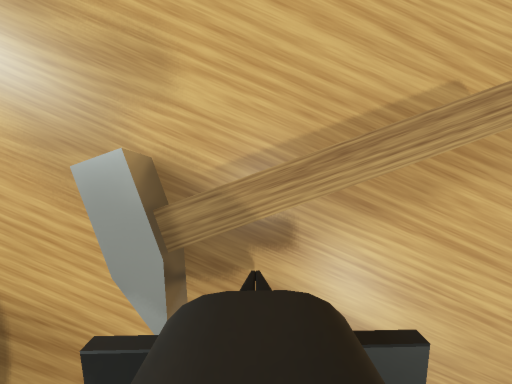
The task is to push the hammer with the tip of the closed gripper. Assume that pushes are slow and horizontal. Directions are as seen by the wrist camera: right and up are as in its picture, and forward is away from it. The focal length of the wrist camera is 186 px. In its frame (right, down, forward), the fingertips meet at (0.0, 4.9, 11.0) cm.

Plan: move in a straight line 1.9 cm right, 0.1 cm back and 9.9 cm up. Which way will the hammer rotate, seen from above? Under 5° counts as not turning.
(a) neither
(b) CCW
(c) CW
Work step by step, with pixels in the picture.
The push goes from (255, 274) to (287, 105).
In the picture, it goes mostly up.
The center of mass is at (165, 223). Projected to the push's height, it's at (170, 221).
The push's line passes right of the center of mass.
Pushing up, right of the center of mass, turns it counterclockwise.
Answer: b

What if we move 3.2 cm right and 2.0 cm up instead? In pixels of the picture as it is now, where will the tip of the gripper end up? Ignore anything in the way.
(309, 241)
